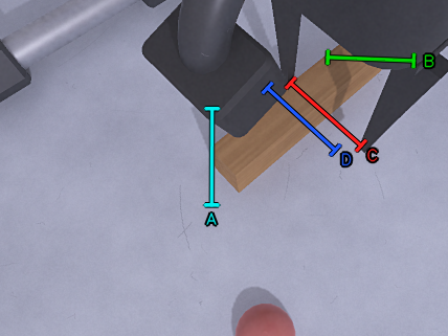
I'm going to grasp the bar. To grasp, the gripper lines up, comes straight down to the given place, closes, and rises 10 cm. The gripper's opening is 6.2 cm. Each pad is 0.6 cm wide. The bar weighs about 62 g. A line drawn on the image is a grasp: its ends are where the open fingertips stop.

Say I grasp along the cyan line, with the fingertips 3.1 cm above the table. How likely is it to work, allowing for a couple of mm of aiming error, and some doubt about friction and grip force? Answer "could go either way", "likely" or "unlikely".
unlikely
